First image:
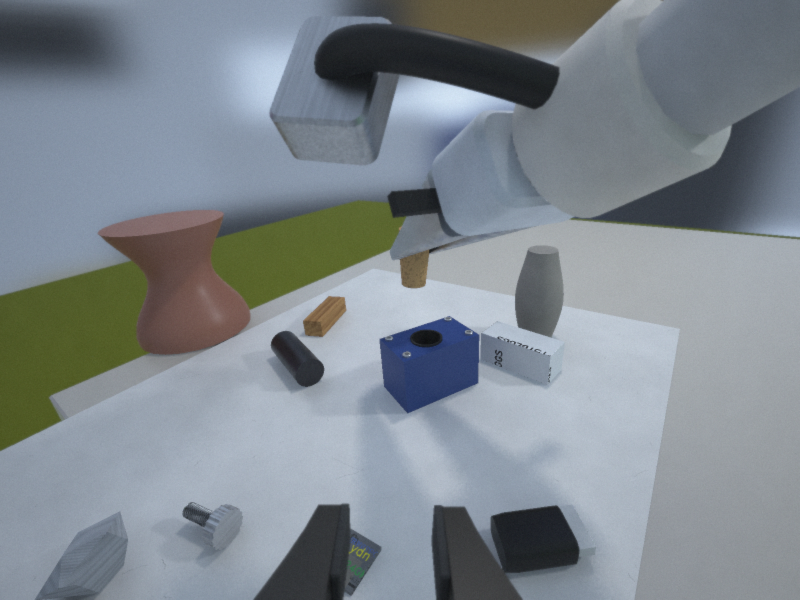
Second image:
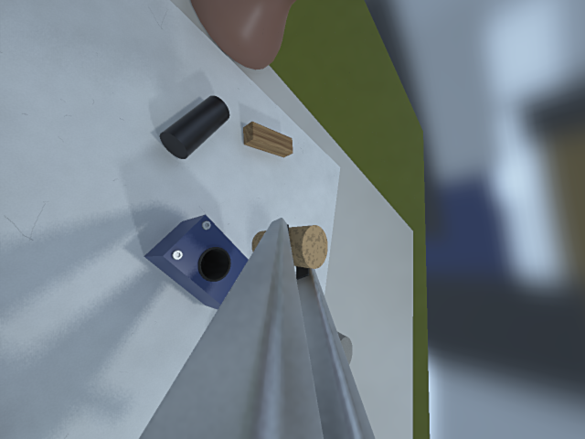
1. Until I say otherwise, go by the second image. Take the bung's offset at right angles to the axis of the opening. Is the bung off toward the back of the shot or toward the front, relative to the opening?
Toward the back

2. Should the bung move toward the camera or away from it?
toward

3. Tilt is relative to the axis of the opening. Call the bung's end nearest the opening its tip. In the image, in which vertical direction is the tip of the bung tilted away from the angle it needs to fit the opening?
Up

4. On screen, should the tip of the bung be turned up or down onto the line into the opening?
down

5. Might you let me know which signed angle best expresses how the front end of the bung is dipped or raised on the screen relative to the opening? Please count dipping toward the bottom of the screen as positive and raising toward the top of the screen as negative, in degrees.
-3°

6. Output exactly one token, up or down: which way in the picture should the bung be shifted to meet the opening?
down

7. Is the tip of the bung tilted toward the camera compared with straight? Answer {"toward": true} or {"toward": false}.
{"toward": true}
